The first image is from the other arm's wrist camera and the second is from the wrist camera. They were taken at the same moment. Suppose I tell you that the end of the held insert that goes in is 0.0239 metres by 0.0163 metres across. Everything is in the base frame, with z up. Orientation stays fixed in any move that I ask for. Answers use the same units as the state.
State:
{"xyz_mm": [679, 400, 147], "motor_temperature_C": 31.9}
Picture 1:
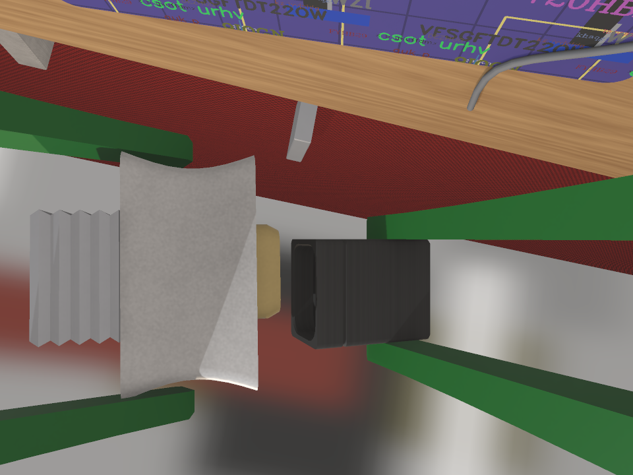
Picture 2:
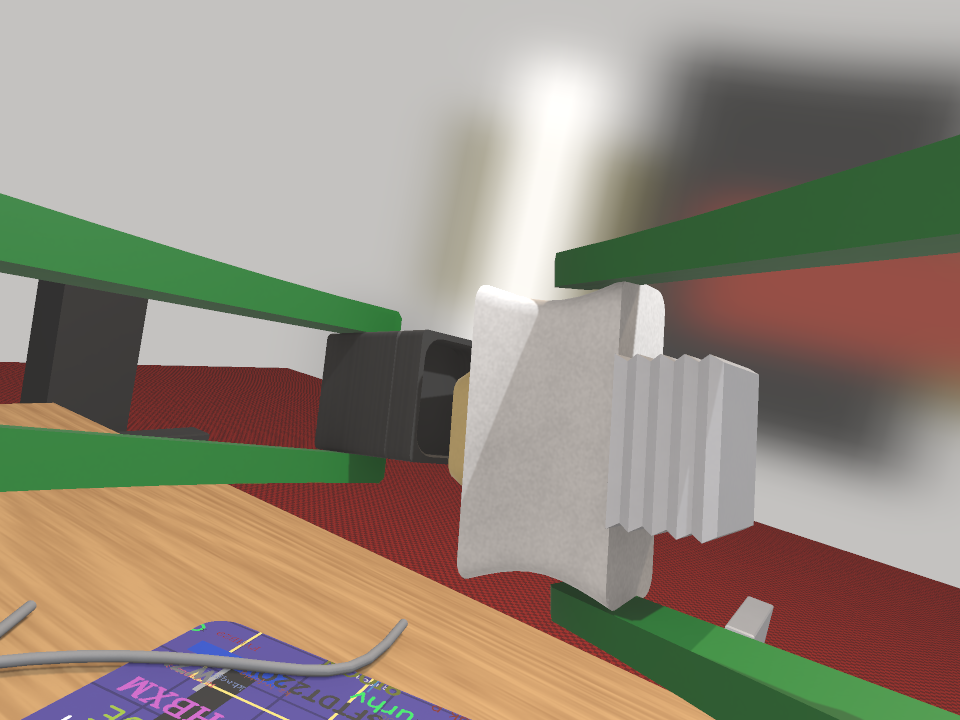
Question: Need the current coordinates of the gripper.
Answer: [679, 400, 147]
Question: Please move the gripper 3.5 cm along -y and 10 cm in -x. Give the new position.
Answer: [579, 365, 147]
